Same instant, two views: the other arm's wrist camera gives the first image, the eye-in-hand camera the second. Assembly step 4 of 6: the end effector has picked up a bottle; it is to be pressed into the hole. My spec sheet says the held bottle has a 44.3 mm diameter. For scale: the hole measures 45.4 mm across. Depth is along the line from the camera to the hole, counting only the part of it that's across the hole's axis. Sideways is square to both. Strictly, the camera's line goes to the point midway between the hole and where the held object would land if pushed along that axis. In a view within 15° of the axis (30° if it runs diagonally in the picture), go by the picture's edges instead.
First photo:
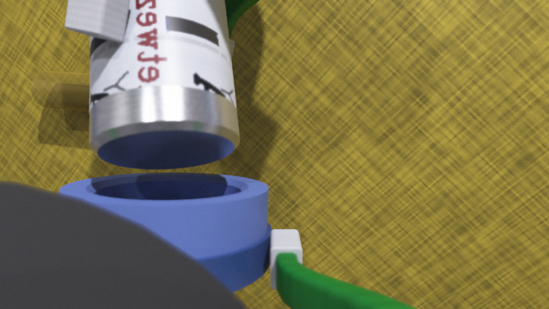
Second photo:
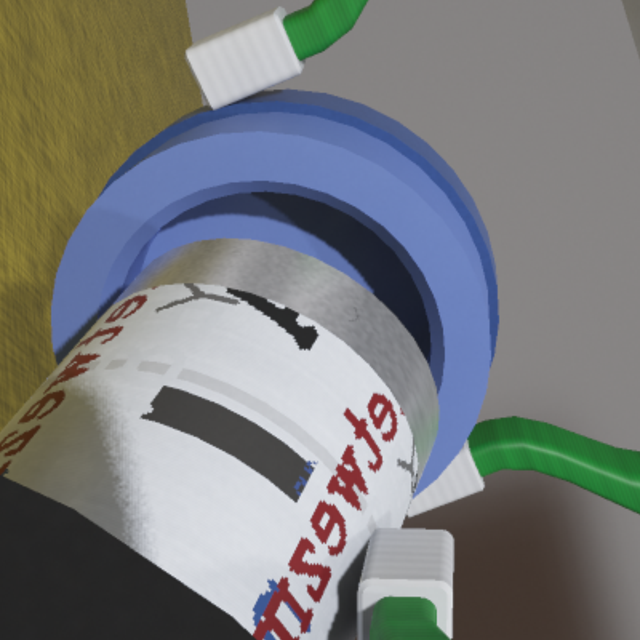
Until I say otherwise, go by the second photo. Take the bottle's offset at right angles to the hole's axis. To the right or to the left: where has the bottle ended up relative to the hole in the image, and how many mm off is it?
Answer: To the right, 2.5 mm
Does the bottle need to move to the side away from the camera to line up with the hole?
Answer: Yes
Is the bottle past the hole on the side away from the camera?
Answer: No
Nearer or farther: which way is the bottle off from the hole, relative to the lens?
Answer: Nearer
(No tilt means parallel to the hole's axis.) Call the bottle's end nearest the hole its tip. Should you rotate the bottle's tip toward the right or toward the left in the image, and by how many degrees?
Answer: Toward the left, 7°
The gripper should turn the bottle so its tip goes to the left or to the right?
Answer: So the tip goes to the left.
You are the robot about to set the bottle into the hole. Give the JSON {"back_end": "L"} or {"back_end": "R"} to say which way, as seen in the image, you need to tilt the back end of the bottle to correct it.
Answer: {"back_end": "R"}
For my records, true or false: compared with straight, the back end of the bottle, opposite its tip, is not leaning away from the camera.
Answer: False
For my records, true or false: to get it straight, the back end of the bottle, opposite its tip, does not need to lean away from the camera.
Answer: True
